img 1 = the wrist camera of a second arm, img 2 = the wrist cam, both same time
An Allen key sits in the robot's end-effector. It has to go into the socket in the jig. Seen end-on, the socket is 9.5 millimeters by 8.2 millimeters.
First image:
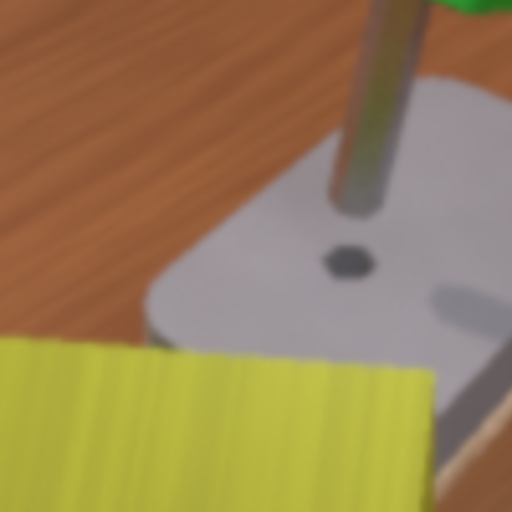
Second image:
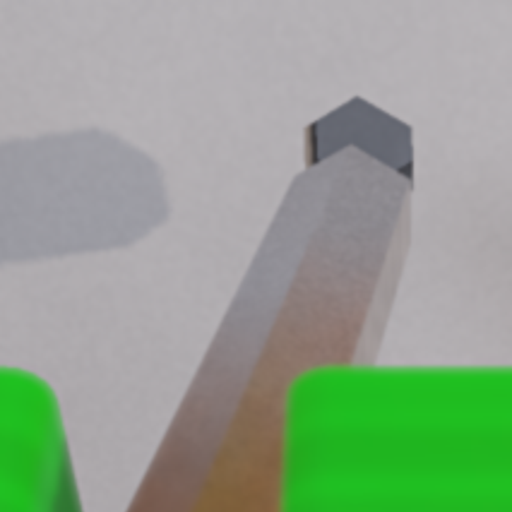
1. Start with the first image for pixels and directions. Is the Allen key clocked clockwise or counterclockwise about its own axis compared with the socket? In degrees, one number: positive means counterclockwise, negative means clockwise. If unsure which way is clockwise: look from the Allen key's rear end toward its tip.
-1
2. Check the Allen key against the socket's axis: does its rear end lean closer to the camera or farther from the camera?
Farther
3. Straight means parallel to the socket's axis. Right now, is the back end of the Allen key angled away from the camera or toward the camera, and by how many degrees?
Away from the camera, 3 degrees
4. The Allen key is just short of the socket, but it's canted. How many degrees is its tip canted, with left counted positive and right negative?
+8°
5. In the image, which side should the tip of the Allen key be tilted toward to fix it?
Right
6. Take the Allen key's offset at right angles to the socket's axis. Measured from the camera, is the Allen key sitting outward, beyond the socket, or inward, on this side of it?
Outward
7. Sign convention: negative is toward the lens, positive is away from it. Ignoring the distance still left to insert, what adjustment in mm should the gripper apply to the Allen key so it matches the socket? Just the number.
-0.7
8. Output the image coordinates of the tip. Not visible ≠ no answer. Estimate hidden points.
[353, 204]
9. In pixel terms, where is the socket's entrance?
[349, 262]
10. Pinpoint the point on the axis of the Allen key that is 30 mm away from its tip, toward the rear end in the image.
[390, 51]
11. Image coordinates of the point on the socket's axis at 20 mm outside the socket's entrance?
[356, 168]
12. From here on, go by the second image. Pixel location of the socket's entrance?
[358, 159]
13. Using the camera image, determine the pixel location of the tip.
[353, 207]
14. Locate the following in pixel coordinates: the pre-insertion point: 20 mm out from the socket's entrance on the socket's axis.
[340, 229]
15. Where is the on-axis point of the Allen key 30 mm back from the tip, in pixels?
[274, 410]
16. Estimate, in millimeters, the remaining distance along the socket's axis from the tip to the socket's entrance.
11.9 mm
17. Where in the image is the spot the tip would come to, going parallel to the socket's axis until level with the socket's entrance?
[363, 168]
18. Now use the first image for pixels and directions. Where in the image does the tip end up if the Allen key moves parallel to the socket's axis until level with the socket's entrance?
[350, 259]
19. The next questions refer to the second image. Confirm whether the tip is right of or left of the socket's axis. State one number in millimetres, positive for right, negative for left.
0.4
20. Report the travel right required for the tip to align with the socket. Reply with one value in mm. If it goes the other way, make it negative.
-0.4
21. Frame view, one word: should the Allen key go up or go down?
up
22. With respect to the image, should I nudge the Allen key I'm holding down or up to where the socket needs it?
up
